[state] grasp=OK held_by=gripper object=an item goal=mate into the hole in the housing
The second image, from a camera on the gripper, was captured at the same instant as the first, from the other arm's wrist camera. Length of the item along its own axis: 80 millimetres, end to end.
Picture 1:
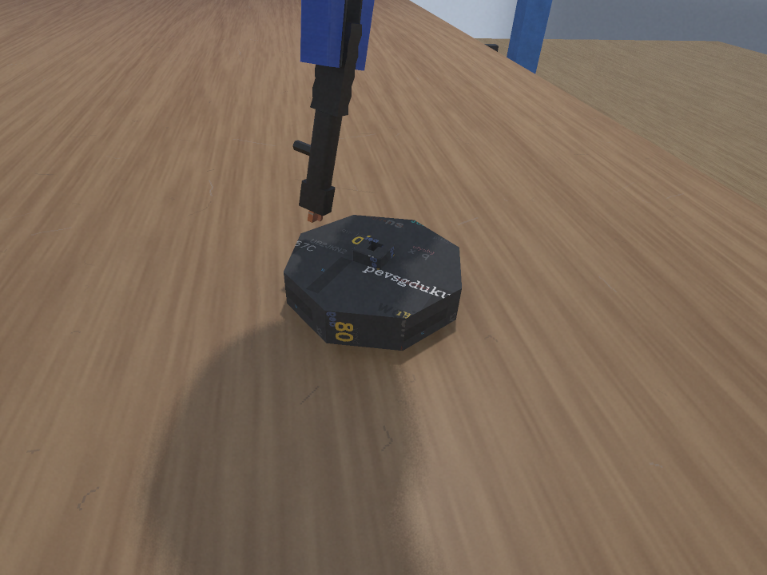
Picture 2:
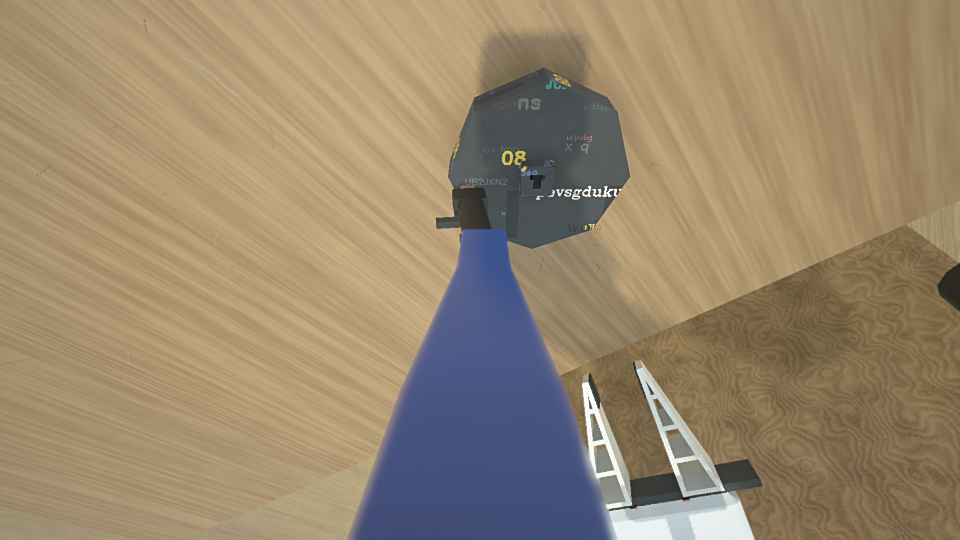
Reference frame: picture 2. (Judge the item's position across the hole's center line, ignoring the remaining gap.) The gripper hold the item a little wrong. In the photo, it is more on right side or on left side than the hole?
Left side

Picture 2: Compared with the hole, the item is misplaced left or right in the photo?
Left

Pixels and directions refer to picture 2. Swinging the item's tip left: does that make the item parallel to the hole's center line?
No

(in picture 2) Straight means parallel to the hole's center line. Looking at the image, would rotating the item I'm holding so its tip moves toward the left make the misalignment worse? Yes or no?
Yes

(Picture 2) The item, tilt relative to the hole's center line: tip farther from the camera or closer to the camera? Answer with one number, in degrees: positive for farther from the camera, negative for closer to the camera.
+9
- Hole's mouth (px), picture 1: (373, 246)
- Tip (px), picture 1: (313, 220)
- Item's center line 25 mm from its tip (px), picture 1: (321, 166)
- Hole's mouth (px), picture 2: (537, 182)
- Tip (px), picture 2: (467, 191)
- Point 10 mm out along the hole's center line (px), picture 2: (539, 194)
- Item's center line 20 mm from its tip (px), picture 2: (471, 210)
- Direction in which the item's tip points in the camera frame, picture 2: [-0.11, -0.52, 0.85]
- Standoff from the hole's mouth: 4.7 mm
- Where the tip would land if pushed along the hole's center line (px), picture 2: (467, 186)
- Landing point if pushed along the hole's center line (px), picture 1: (313, 229)

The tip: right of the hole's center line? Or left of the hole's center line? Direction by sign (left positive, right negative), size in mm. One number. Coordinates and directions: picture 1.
+26.5

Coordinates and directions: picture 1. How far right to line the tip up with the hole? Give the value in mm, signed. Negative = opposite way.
+26.5
